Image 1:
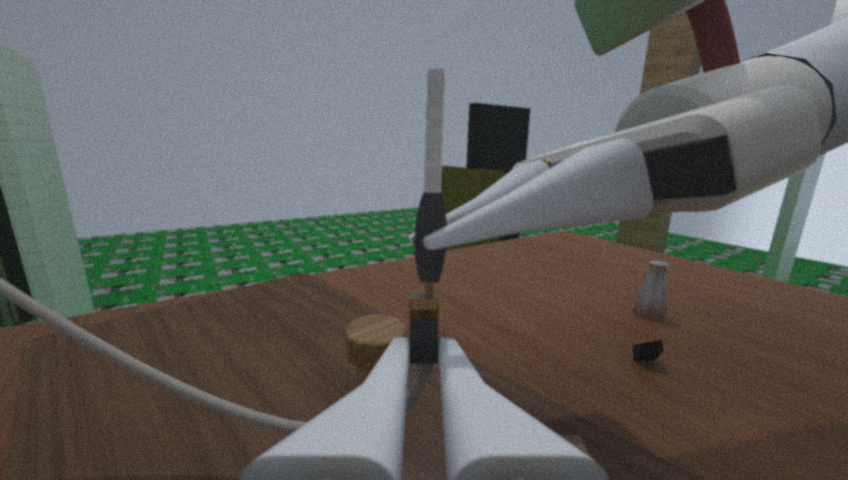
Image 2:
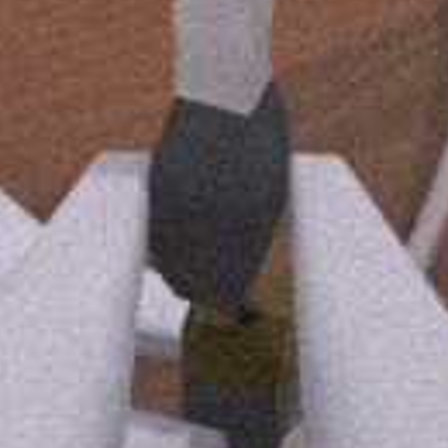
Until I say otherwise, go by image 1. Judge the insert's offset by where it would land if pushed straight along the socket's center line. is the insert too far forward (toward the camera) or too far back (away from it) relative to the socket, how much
too far forward, 2.5 mm
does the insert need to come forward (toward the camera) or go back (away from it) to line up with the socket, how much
back, 2.5 mm
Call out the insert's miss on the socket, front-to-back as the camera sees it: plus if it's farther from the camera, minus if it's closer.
-2.5 mm
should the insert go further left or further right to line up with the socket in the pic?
further left
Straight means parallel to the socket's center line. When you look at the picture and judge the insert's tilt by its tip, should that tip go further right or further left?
The tip should go further right.
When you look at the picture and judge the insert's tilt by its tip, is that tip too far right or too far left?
The tip is too far left.
